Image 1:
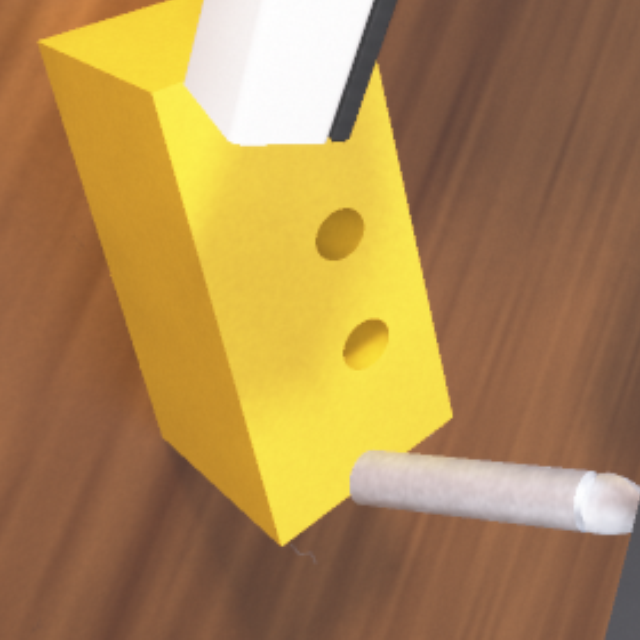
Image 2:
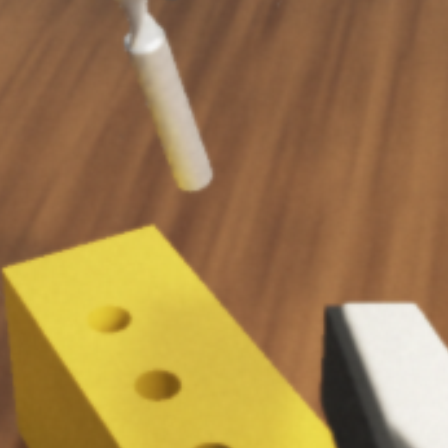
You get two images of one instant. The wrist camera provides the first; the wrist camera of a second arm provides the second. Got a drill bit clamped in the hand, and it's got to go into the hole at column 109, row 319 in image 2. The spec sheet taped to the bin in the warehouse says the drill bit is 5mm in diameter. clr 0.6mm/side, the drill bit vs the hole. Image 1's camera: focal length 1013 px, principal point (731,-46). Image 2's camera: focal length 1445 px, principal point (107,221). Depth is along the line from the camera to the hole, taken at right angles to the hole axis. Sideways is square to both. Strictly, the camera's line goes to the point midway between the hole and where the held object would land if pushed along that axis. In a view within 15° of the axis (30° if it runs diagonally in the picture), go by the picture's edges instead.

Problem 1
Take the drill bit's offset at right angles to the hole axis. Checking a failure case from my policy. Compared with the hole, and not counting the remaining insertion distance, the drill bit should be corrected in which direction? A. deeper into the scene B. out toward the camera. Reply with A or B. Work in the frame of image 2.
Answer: B
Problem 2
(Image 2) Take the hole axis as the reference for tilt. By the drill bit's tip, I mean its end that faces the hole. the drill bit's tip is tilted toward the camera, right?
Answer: no
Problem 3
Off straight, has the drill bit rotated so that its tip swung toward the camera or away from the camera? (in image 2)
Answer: Away from the camera
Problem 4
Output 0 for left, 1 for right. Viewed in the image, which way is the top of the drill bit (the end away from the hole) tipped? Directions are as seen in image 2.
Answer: 0
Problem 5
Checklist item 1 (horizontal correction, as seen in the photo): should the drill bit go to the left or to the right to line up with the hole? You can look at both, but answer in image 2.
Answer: Left
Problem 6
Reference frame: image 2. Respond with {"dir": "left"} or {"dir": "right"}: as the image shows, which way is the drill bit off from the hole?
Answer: {"dir": "right"}
